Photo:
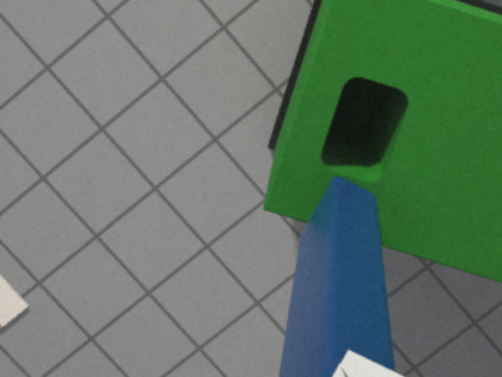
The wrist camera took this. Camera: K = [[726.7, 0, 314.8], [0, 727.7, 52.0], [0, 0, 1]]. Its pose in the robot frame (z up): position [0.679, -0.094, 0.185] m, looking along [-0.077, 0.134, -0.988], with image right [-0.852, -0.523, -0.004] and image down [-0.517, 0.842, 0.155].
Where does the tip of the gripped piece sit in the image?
(337, 219)
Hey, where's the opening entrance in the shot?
(364, 130)
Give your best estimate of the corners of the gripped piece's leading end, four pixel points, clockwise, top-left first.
(334, 173), (379, 196), (340, 264), (297, 242)
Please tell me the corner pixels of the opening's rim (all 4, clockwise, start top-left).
(347, 72), (413, 93), (380, 186), (316, 166)
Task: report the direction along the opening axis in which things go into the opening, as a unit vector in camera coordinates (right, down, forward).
[0.00, -0.15, 0.99]
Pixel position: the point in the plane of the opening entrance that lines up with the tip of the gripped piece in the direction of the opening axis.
(337, 215)
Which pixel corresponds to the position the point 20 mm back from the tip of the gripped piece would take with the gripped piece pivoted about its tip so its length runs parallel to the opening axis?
(341, 266)
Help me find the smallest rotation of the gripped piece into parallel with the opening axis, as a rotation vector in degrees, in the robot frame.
[2, -1, 0]
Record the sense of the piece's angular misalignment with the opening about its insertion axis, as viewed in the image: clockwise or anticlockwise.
clockwise
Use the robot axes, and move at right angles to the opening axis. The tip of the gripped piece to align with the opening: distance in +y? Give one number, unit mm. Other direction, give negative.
-16.9
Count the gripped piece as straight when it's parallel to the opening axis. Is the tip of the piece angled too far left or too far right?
Too far right
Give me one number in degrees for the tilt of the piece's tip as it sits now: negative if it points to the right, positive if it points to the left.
-2.3°
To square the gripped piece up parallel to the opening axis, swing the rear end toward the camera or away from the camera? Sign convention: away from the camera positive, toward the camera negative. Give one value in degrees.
-0.4
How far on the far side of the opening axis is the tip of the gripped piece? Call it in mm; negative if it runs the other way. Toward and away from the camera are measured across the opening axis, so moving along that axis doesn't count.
16.0
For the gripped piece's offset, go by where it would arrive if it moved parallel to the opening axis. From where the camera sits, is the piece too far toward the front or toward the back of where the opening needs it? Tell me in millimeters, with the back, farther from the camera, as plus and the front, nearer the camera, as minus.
+16.0 mm
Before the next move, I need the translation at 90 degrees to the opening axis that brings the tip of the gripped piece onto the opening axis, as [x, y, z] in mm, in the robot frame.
[4.6, -16.9, 0.0]
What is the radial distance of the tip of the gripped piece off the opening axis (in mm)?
17.5 mm
